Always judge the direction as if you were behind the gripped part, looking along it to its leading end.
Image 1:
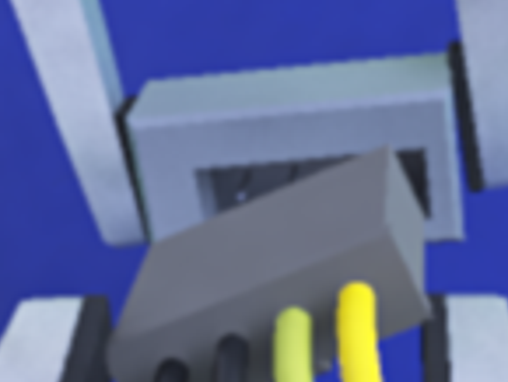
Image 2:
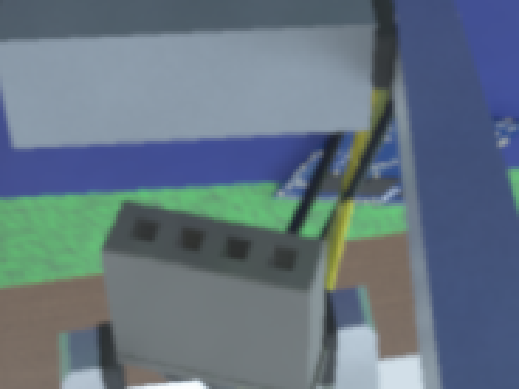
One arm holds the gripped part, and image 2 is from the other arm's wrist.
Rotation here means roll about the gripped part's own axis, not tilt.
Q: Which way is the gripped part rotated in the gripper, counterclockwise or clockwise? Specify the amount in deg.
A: 24° counterclockwise
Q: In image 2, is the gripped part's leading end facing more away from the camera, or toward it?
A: toward
